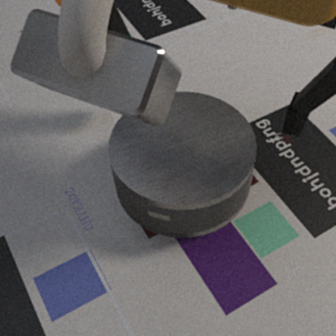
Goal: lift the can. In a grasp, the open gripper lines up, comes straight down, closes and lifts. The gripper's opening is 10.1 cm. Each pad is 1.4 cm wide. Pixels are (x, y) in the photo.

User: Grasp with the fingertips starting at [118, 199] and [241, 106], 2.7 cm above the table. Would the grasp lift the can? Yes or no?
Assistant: Yes
